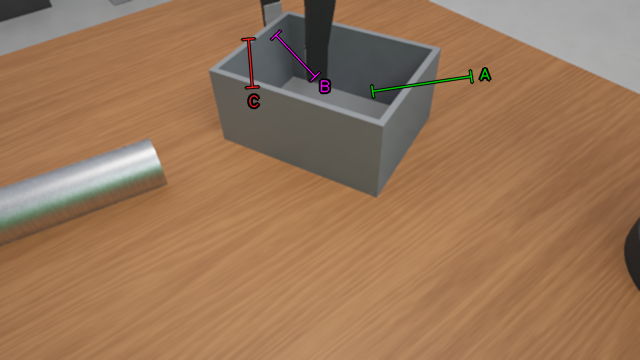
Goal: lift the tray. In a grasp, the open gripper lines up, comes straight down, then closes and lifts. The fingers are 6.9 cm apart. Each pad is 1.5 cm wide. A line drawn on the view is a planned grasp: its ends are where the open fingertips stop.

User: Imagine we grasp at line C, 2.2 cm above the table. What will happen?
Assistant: A finger hits the tray on the way in.
